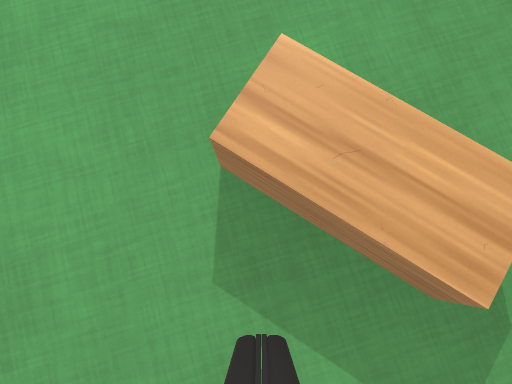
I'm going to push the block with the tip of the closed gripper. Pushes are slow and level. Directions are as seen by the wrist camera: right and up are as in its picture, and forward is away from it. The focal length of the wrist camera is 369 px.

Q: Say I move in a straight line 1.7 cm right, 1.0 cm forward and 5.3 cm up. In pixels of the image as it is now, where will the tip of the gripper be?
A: (317, 155)

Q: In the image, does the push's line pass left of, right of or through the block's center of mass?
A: Left of it

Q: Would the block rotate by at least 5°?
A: Yes.
